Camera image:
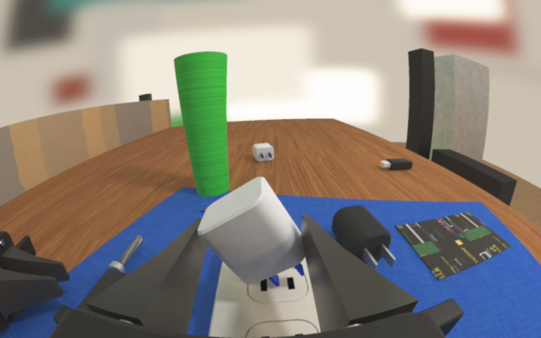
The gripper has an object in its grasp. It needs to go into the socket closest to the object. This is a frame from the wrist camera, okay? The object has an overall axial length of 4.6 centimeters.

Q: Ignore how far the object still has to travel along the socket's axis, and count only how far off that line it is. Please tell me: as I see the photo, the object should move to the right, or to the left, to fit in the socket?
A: To the left
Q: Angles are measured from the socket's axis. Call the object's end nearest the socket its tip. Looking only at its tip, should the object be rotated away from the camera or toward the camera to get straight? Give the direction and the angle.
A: Toward the camera, 3.2°
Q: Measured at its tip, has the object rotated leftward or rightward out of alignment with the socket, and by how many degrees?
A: Rightward, 28.8°
